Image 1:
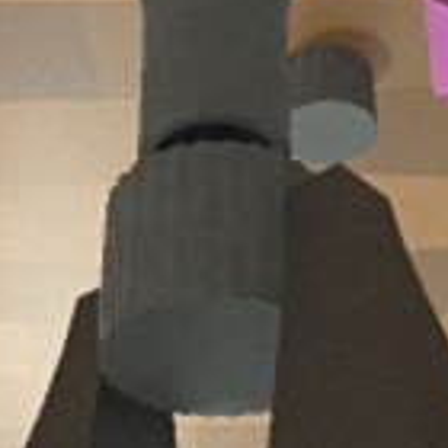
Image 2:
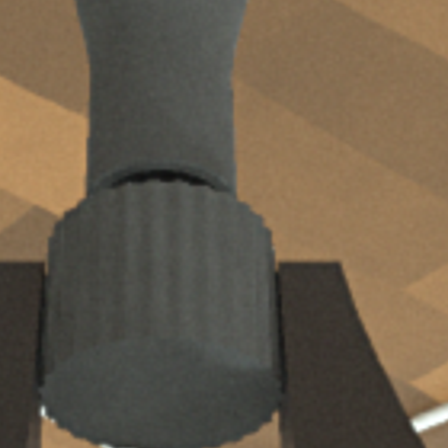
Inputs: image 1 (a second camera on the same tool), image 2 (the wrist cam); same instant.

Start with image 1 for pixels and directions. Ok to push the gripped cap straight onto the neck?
Yes. It's lined up and straight, so slide it straight on.
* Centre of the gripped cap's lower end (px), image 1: (219, 211)
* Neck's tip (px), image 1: (214, 162)
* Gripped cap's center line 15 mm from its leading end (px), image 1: (219, 333)
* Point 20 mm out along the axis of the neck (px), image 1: (214, 321)
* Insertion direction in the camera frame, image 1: [0.00, -0.79, 0.61]
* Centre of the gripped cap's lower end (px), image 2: (160, 249)
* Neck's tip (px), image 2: (161, 208)
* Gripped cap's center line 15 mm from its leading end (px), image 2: (161, 372)
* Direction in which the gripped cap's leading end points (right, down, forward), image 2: [0.00, -0.79, 0.61]
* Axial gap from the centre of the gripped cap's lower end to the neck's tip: 6.1 mm
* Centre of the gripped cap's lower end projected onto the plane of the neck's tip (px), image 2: (160, 204)
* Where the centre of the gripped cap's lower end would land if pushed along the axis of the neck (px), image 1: (220, 165)
